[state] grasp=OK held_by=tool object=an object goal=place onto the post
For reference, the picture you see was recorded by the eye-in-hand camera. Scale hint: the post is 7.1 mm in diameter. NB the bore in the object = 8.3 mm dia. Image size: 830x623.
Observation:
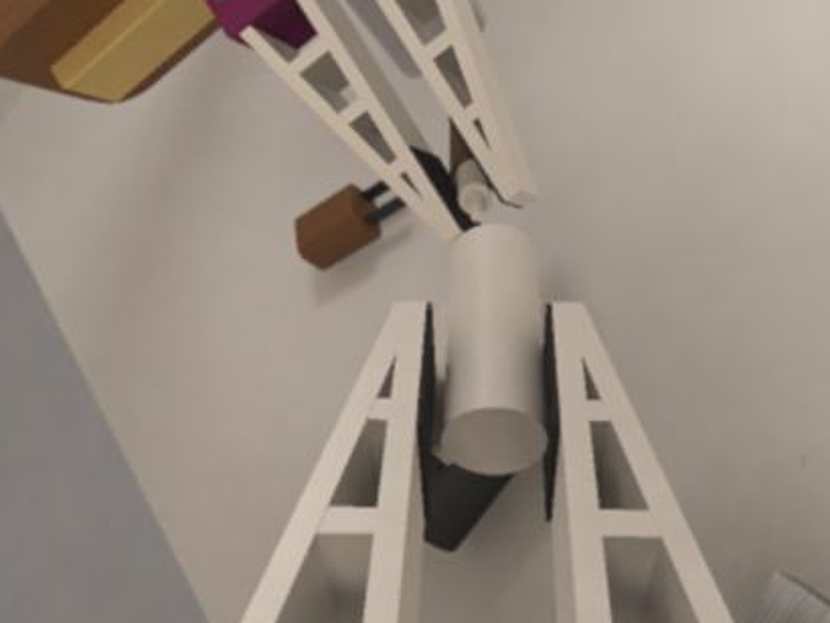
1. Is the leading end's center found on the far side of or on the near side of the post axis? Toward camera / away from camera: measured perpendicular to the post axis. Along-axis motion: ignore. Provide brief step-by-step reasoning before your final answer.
Leading end at [494, 256], post at [476, 216]
Gap along the axis ≈ 33.8 mm
Pushed straight on, it lands at [485, 180]
Its miss has a component of 34.8 px to the near side
Scale that way ≈ 5.29 px/mm
Offset = 34.8 / 5.29 = 6.6 mm
Answer: near side
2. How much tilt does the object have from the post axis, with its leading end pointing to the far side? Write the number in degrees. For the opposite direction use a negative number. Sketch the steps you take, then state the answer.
Leading end at [494, 256]
30 mm back along its center line: [494, 415]
If it were straight, that would be at [506, 364]
The difference has a component of 54.6 px to the far side
At about 7.32 px/mm, that's 54.6 / 7.32 = 7.5 mm
Its back end leans asin(7.5 / 30) = 14° that way, so its leading end points to the near side
Answer: -14
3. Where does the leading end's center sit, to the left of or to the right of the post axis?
right
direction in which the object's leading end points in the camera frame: [0.02, -0.69, 0.72]
